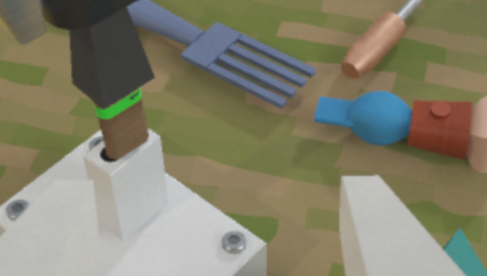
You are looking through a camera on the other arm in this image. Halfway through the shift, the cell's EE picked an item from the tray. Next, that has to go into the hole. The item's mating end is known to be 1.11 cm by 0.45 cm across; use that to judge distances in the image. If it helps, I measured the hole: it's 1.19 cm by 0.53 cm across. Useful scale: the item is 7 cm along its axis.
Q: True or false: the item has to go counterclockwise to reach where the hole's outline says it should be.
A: True.
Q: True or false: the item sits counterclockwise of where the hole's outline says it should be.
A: False.
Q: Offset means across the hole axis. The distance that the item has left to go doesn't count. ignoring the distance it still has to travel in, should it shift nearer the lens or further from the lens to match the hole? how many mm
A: further from the lens, 2.1 mm
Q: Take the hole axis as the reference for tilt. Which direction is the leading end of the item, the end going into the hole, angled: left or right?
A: right
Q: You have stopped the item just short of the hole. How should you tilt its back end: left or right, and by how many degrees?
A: Right, 2.4°
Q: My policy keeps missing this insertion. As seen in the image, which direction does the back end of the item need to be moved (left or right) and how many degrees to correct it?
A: Right, 2.4 degrees
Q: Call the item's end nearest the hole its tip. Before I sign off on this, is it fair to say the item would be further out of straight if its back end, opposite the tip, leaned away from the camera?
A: Yes
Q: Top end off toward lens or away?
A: away
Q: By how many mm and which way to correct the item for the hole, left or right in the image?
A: 1.5 mm left
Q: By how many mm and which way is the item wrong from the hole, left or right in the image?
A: 1.5 mm right
